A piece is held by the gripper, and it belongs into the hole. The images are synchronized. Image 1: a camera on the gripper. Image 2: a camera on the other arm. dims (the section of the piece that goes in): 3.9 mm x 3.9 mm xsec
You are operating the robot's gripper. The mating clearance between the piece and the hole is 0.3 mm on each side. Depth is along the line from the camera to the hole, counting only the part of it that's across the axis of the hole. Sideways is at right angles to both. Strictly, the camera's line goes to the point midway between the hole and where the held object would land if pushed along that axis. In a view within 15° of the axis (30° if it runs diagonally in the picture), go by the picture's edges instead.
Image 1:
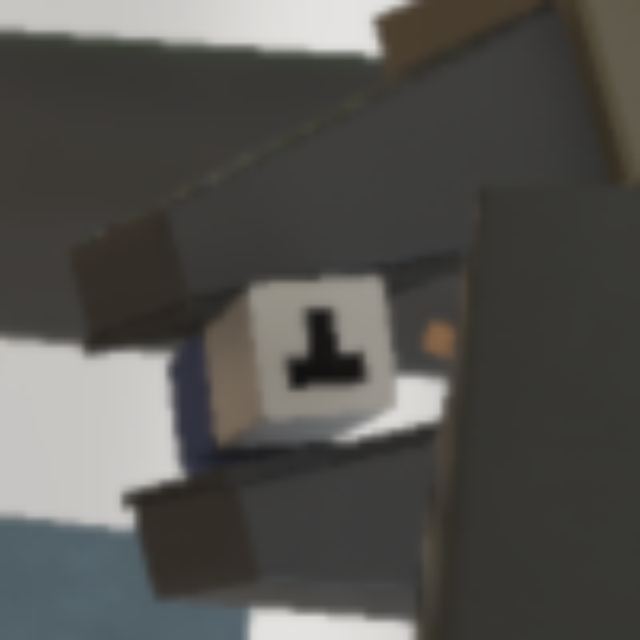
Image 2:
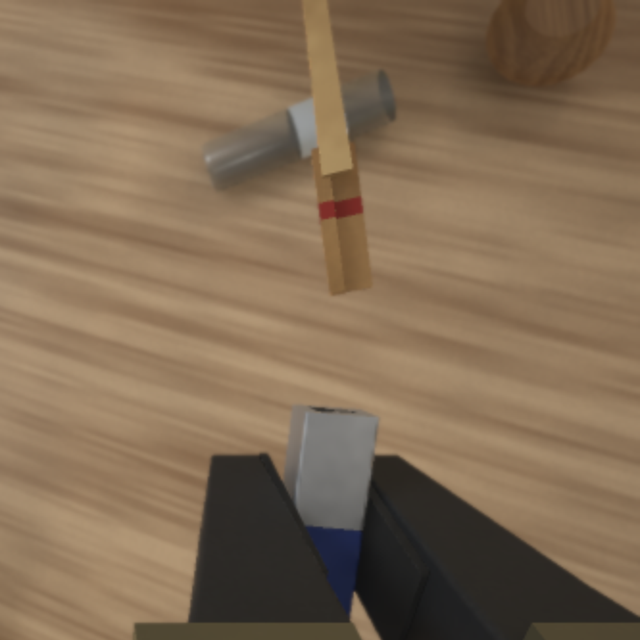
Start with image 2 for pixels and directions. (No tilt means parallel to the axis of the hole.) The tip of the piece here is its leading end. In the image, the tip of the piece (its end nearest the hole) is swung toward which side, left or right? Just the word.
right
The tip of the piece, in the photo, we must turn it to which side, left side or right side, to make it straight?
left
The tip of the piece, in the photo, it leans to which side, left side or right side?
right
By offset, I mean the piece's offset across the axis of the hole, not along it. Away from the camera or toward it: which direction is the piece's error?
Toward the camera.
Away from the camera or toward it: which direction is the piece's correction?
Away from the camera.
